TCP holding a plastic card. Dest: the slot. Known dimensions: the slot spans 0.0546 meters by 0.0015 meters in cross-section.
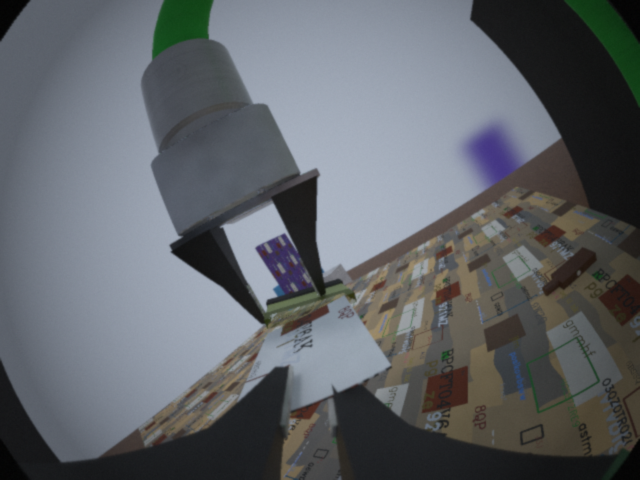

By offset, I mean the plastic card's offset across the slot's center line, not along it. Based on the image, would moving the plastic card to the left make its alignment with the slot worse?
Yes
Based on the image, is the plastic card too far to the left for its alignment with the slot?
Yes
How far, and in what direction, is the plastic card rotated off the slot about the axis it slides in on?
12 degrees counterclockwise
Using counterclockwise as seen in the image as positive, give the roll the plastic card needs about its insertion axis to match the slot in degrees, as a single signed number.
-12
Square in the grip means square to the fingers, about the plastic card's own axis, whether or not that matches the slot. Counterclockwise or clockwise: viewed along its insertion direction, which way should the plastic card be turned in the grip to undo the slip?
It should be turned clockwise in the grip.
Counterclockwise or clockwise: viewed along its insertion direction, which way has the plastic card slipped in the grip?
It has slipped counterclockwise in the grip.
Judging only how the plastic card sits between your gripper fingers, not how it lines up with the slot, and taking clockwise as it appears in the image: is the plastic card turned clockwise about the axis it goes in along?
No
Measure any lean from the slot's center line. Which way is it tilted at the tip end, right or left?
right
